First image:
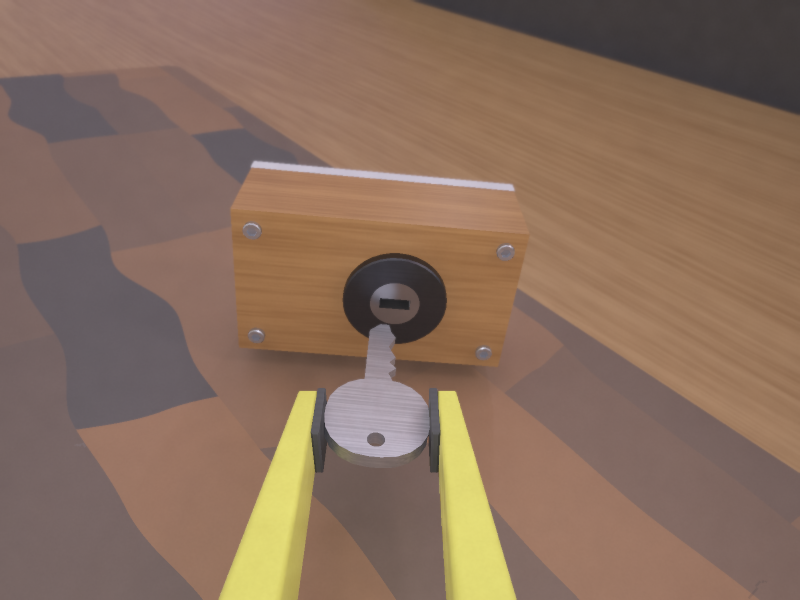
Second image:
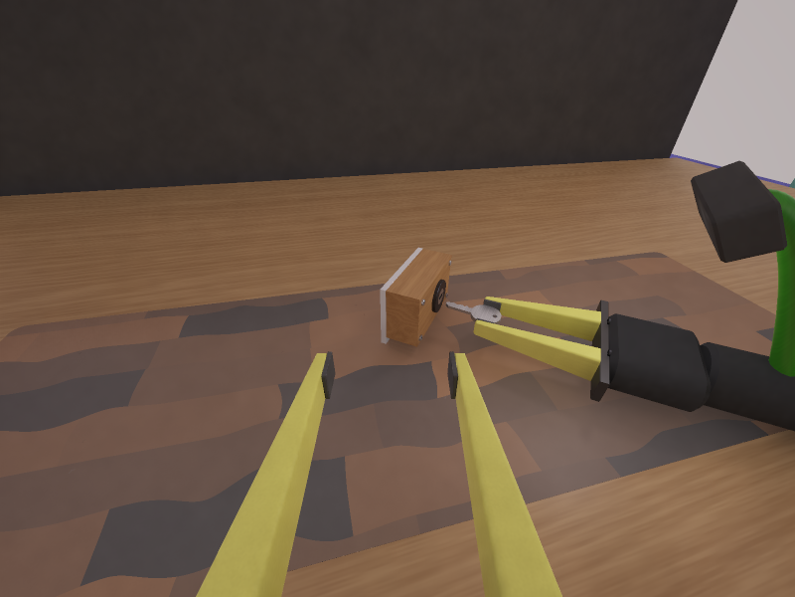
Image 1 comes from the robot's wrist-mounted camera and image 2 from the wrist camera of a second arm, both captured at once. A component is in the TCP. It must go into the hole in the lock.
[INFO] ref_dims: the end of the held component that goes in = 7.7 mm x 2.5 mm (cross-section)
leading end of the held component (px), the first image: [384, 328]
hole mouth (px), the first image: [394, 304]
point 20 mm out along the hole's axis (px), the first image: [394, 349]
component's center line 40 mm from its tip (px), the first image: [375, 440]
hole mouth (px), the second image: [440, 296]
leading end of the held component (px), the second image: [446, 303]
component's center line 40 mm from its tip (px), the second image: [492, 317]
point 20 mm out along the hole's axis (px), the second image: [463, 302]
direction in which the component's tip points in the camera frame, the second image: [-0.91, -0.28, 0.32]
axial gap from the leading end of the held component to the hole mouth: 0.0061 m
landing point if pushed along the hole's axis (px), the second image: [439, 301]
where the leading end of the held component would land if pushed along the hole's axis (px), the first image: [384, 315]
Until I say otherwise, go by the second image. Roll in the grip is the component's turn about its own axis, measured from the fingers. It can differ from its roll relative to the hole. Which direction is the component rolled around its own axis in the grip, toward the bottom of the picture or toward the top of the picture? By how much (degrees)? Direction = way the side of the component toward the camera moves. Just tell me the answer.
up, 6°
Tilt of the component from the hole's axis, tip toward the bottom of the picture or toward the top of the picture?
up
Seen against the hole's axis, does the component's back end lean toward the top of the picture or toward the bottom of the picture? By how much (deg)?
down, 2°
